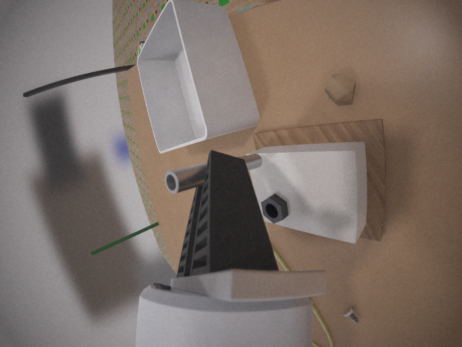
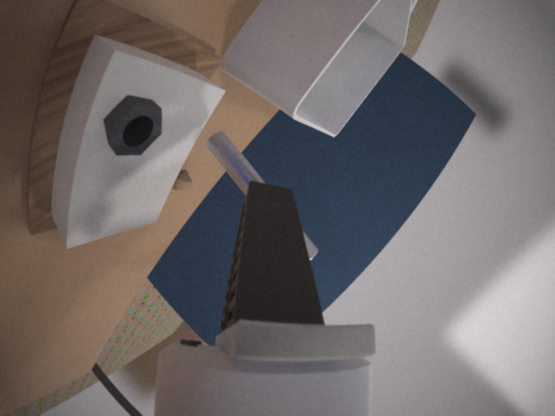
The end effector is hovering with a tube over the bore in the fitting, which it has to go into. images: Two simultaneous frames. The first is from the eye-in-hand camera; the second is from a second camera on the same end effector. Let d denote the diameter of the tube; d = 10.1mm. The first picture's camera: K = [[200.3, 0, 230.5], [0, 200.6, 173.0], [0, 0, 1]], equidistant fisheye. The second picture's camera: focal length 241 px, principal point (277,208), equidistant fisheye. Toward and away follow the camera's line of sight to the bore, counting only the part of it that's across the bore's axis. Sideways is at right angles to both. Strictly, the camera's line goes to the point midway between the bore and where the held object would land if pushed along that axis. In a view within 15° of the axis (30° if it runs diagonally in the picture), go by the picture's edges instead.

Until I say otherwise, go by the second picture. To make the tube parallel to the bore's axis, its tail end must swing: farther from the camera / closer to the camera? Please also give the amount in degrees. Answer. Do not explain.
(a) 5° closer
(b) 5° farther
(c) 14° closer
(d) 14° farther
c

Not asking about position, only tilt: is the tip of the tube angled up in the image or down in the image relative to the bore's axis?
up

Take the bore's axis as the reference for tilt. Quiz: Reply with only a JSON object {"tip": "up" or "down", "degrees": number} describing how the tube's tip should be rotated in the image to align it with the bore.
{"tip": "down", "degrees": 9}

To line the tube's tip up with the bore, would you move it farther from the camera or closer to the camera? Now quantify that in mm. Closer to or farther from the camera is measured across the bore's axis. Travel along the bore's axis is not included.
34.8 mm closer

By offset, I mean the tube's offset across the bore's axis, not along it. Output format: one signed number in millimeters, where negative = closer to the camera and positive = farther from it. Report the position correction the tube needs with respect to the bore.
-34.8
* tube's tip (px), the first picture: (255,160)
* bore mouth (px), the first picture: (271,211)
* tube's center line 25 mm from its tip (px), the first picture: (233,166)
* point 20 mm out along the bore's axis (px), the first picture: (252,223)
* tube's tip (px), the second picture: (214,138)
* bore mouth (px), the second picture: (138,131)
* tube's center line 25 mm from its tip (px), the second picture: (248,180)
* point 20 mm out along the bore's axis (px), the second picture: (168,165)
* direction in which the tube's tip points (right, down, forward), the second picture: [-0.62, -0.78, -0.05]
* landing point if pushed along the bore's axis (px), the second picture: (210,134)
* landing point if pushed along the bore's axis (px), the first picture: (259,159)
